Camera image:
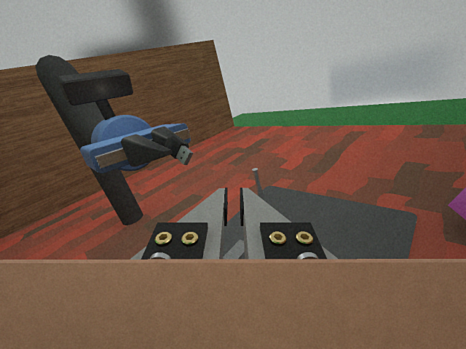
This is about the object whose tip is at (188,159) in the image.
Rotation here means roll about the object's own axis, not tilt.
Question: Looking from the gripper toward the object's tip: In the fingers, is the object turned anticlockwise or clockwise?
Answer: Anticlockwise

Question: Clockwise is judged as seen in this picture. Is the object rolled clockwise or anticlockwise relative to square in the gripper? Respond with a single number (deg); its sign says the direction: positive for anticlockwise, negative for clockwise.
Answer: -29.2

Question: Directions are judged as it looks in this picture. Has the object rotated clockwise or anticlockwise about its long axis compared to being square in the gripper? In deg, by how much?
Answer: Clockwise, 29.2°
